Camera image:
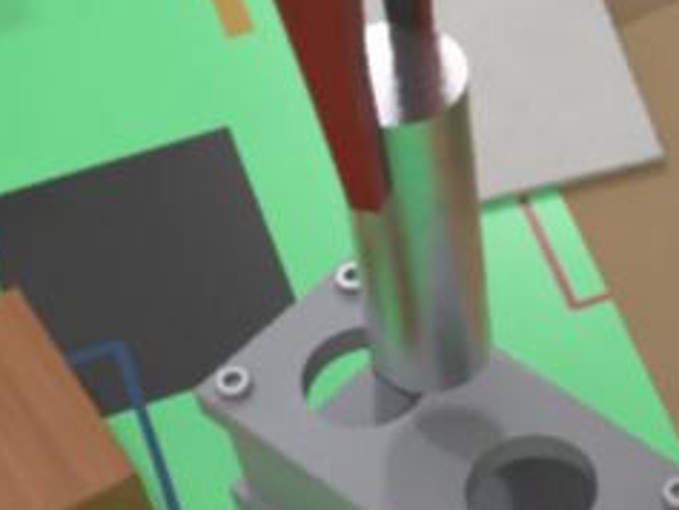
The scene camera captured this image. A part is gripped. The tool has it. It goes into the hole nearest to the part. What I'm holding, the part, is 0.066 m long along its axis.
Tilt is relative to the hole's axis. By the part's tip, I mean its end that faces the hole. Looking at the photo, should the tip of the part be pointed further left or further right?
It should be pointed further right.

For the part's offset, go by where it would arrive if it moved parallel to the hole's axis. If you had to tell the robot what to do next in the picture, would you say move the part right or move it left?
I'd say move it left.

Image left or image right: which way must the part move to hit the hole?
Image left

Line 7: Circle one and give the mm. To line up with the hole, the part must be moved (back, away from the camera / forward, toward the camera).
Back, away from the camera, 5.8 mm

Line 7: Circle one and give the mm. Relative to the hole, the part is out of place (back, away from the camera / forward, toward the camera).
Forward, toward the camera, 5.8 mm
